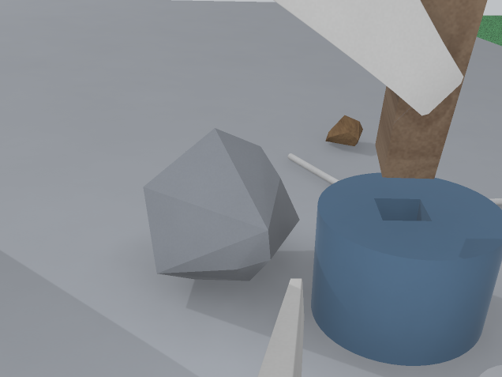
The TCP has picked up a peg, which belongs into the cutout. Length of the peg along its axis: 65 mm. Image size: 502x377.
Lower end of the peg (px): (404, 161)
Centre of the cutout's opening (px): (402, 209)
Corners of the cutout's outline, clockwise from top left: (374, 198), (420, 199), (432, 221), (382, 220)
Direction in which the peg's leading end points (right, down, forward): [-0.11, 0.65, 0.76]
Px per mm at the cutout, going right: 2.6
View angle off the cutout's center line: 65°
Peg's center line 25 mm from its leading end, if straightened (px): (414, 89)
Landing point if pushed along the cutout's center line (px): (395, 215)
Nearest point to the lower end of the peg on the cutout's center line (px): (410, 155)
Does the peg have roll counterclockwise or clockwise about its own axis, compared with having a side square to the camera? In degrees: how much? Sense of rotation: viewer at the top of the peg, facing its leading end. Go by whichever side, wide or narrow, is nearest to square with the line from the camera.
18° counterclockwise
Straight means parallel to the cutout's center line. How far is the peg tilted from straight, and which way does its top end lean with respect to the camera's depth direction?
15 degrees, top end toward the camera
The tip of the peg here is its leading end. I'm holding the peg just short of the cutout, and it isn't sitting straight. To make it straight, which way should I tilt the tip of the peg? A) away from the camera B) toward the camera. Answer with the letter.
B
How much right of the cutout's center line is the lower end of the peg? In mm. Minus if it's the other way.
-2
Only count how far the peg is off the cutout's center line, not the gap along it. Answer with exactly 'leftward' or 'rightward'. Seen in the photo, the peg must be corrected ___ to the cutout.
rightward
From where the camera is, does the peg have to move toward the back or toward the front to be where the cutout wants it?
back
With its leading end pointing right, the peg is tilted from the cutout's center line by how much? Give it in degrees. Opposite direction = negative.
-4
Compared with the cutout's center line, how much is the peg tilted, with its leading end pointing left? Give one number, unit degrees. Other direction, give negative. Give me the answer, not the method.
4
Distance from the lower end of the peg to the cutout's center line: 7 mm
